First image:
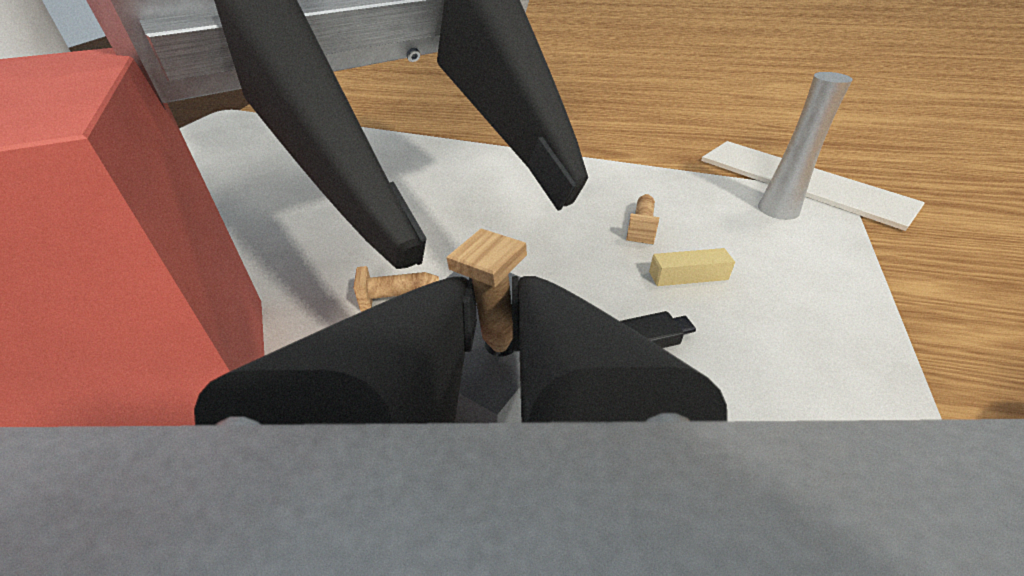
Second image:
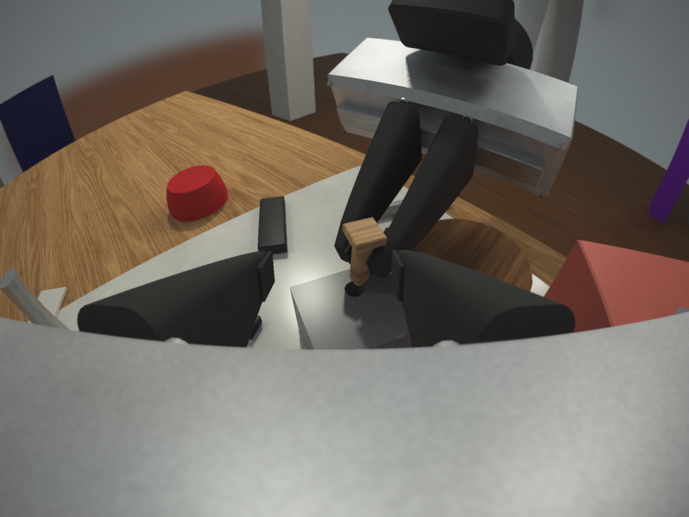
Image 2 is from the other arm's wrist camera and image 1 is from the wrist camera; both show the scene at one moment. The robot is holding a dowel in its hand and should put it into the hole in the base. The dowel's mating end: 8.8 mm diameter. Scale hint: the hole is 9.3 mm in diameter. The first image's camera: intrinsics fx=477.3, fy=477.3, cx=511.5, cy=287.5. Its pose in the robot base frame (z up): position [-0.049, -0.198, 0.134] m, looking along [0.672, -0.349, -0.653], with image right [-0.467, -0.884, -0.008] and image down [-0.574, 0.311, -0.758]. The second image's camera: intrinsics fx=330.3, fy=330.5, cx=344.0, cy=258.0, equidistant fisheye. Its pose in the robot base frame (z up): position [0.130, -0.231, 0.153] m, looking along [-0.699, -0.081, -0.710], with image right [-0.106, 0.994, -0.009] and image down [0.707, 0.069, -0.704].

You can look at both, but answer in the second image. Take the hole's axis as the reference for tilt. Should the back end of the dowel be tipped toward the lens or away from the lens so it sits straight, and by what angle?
Away from the lens, 2°
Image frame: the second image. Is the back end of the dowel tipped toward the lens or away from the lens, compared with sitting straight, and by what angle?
Toward the lens, 2°
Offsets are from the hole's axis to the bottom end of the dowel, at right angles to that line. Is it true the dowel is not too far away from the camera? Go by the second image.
No
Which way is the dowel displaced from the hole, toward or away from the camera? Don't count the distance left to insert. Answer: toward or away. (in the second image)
away
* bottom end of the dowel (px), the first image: (500, 346)
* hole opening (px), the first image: (501, 343)
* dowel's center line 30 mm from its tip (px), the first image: (487, 258)
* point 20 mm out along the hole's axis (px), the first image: (499, 289)
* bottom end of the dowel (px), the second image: (358, 282)
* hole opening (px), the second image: (354, 288)
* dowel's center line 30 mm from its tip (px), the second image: (364, 235)
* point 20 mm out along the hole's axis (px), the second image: (355, 258)
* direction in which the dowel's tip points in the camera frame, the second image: [-0.05, 0.67, 0.74]
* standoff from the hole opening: 0.002 m
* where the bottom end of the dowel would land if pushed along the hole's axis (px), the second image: (358, 285)
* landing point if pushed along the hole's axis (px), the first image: (500, 351)
